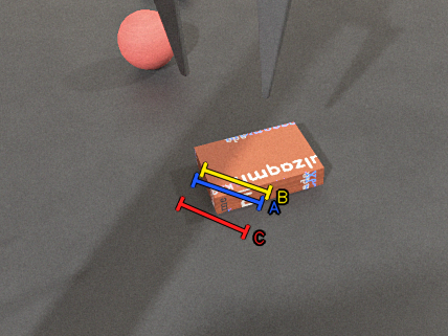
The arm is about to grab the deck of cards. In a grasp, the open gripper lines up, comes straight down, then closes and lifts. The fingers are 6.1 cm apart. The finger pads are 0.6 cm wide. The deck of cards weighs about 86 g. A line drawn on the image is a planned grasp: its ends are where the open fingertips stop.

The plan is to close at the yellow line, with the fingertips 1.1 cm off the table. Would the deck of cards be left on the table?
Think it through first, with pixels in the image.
Open fingertips: [203, 169] and [268, 192]
Way in: a finger hits the deck of cards at [200, 160].
Answer: Yes
